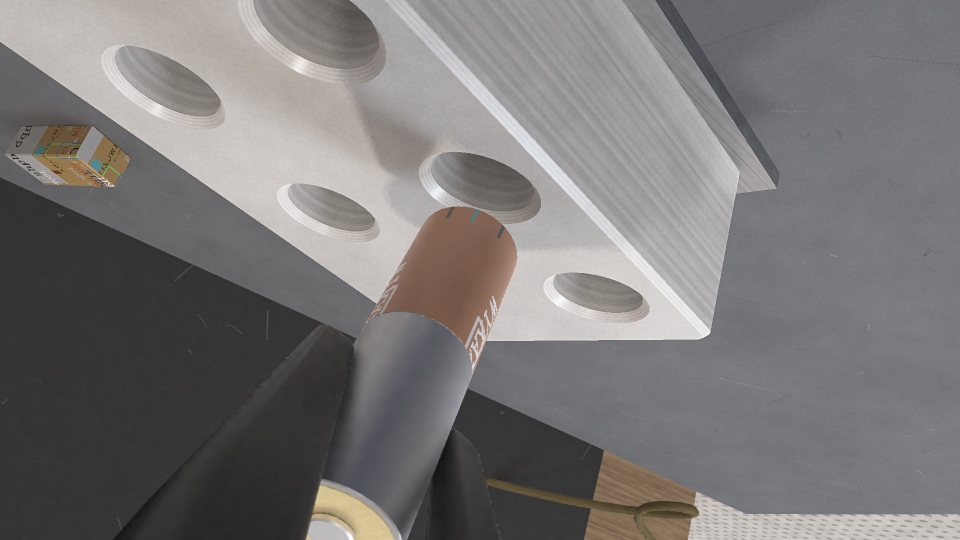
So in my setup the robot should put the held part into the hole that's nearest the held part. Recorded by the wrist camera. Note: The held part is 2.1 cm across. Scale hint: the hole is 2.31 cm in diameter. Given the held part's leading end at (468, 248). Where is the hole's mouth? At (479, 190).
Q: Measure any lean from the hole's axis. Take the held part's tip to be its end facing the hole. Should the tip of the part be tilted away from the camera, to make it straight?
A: No

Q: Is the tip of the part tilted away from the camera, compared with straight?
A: Yes

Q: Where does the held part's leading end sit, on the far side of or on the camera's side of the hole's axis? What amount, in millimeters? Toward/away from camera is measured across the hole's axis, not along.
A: camera's side, 0.6 mm

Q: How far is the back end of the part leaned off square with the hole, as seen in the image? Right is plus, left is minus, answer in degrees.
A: -5°

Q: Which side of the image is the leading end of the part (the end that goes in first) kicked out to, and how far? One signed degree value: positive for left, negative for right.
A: -5°

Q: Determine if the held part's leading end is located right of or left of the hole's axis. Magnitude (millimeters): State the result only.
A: right, 1.6 mm

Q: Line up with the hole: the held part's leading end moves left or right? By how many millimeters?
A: left, 1.6 mm
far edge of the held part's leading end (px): (454, 284)
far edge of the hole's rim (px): (471, 213)
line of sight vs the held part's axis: 39°
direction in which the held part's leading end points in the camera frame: [0.27, -0.59, 0.76]
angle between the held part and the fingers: 24°
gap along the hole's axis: 14.2 mm
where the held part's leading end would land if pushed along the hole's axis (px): (486, 191)
